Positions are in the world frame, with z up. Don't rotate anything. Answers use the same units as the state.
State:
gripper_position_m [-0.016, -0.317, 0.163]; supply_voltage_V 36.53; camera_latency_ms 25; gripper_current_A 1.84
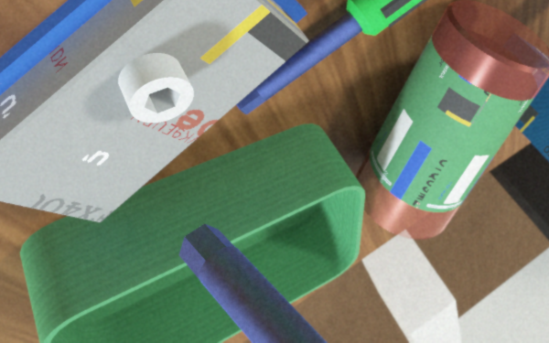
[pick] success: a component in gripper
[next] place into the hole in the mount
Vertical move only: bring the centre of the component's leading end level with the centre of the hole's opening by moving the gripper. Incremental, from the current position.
[0.000, 0.000, -0.056]

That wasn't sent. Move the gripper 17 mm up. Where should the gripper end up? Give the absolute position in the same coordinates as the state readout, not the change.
[-0.016, -0.317, 0.180]
